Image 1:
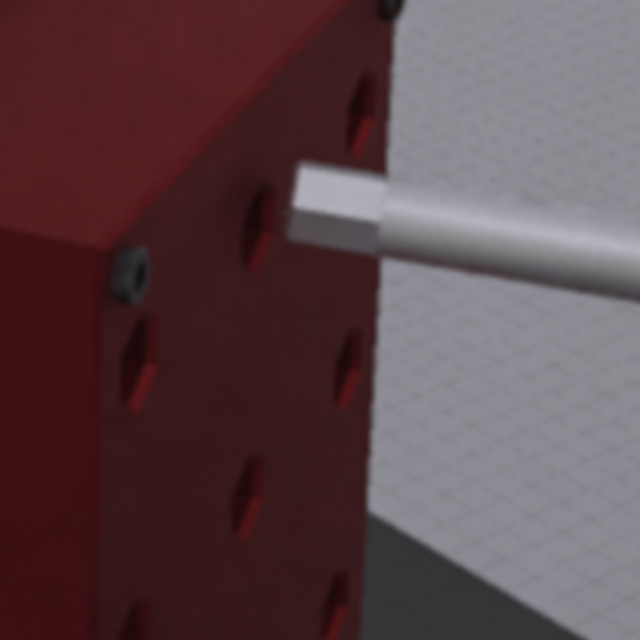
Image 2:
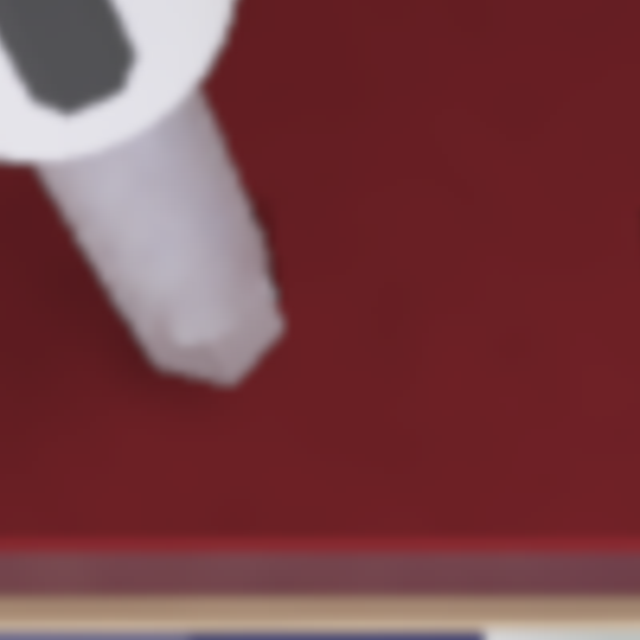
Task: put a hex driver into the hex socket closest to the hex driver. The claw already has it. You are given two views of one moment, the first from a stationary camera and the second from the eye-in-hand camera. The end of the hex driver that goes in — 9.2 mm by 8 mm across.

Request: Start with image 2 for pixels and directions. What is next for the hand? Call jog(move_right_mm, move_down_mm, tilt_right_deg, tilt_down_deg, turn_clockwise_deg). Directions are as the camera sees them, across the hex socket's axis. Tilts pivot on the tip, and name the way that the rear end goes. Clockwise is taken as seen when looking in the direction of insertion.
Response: jog(-0.1, -4.5, 17, 7, 12)
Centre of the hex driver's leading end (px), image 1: [289, 199]
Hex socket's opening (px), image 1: [258, 229]
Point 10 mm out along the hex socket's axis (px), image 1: [344, 246]
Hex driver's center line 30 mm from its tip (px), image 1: [563, 247]
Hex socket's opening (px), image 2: [193, 250]
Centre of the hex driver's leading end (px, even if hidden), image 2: [210, 313]
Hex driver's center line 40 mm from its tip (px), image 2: [96, 84]
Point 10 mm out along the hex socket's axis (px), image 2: [220, 218]
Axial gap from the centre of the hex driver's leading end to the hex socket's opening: 3.5 mm
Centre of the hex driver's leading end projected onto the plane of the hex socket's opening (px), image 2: [201, 323]
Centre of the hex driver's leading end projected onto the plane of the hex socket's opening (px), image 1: [259, 193]
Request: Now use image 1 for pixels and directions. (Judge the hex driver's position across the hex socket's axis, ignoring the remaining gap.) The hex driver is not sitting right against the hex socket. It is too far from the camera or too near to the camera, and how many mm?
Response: Too near to the camera, by 2.2 mm.
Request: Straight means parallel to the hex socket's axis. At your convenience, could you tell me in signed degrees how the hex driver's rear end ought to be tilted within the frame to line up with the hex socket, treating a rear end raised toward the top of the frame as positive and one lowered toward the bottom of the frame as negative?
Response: -2°
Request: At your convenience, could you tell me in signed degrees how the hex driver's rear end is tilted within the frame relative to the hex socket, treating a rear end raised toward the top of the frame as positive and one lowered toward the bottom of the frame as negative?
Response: +2°
